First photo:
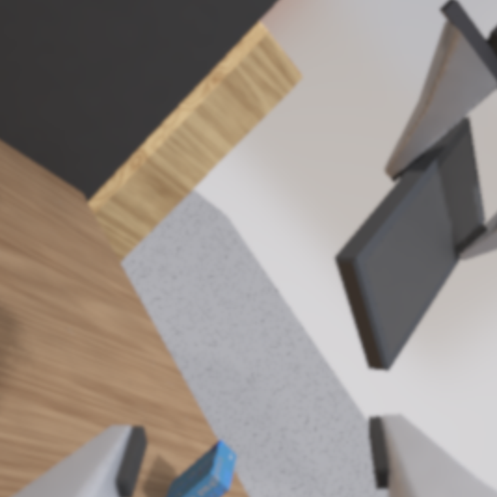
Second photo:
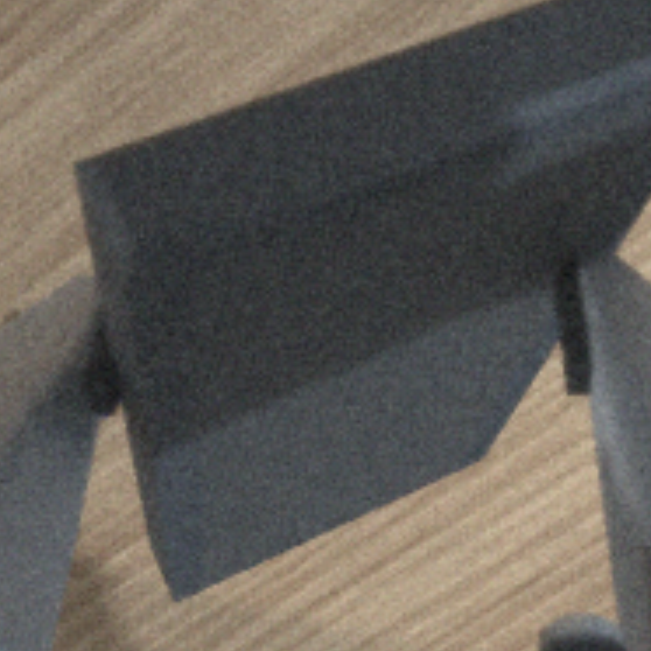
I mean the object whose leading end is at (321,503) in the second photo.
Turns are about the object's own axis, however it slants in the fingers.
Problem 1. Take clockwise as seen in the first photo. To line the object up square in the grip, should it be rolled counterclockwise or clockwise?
Counterclockwise
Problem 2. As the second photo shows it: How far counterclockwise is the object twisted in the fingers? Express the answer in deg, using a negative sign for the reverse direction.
25
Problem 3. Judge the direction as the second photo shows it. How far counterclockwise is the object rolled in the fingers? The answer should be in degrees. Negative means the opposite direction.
25
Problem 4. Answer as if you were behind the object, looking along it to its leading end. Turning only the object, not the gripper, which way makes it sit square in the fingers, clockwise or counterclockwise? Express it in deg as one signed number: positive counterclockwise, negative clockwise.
-25
